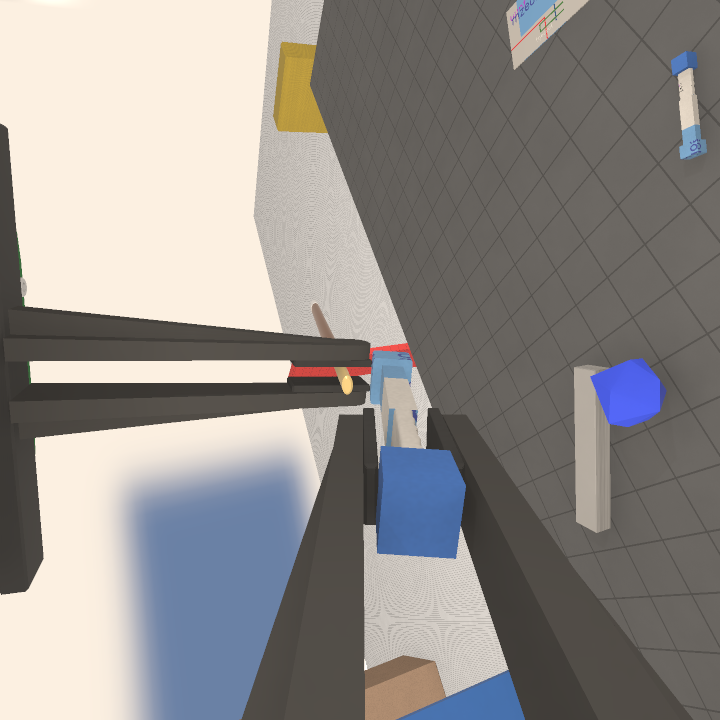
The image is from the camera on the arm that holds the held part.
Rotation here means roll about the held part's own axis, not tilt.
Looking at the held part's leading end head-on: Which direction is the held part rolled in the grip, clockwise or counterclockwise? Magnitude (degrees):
4 degrees counterclockwise
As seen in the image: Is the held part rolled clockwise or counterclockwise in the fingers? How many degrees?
4 degrees clockwise
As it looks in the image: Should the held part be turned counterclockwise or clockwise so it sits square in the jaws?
Counterclockwise
